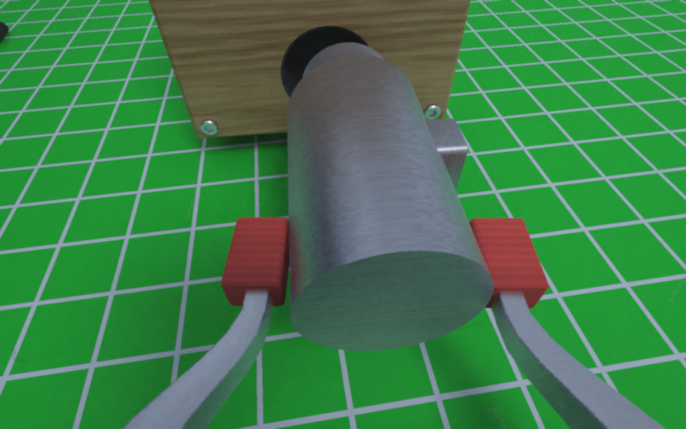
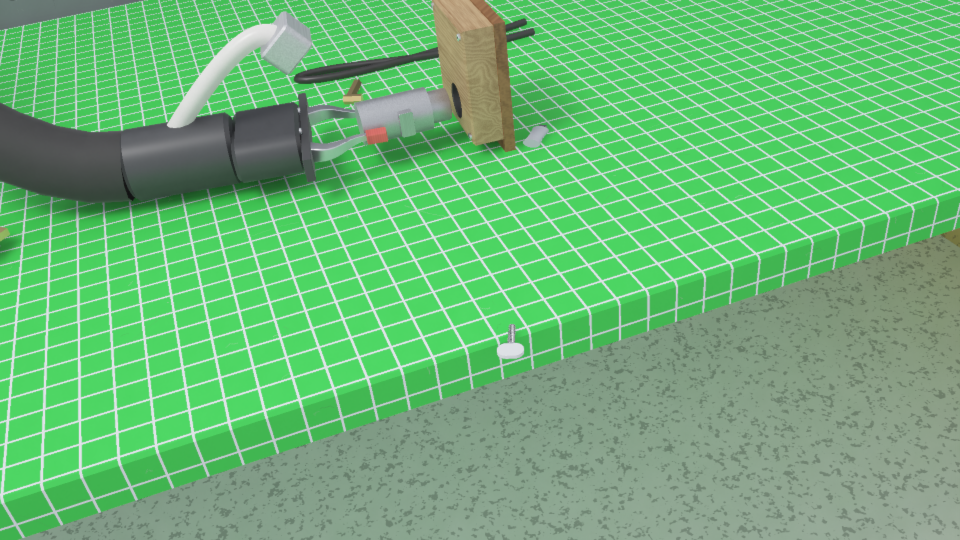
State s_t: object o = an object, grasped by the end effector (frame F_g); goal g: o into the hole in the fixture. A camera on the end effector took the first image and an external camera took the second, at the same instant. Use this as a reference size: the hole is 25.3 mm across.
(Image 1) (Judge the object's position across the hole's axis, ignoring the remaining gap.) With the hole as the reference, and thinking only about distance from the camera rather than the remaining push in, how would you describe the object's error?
Closer to the camera than the target
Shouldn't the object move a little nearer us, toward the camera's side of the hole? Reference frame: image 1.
No
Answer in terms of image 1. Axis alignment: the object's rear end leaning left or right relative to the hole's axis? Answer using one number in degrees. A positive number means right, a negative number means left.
0
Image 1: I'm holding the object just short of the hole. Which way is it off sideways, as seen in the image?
Right.
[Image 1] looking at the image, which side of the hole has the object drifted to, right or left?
right
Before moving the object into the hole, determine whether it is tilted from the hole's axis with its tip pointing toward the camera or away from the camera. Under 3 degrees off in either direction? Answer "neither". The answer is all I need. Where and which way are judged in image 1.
neither
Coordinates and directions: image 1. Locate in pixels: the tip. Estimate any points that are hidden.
(345, 84)
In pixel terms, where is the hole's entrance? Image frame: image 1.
(328, 74)
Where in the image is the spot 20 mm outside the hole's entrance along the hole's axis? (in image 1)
(334, 114)
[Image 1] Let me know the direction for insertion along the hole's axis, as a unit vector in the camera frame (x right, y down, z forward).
[-0.09, -0.74, 0.67]
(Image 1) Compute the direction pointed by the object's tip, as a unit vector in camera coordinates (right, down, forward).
[-0.10, -0.75, 0.66]
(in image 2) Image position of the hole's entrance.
(456, 100)
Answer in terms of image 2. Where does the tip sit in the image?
(447, 103)
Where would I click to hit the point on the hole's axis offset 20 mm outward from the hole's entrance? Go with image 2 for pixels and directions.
(430, 106)
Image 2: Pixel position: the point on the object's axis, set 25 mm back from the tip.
(414, 111)
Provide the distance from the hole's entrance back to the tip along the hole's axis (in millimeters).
8 mm
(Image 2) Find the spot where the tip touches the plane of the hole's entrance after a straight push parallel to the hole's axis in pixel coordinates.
(457, 101)
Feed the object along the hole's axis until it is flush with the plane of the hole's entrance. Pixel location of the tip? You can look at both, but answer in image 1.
(342, 69)
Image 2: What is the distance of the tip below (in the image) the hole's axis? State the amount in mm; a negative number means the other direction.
1
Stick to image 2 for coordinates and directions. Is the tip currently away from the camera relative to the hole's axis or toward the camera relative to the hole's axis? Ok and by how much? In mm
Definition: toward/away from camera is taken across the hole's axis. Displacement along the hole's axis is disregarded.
toward, 4 mm
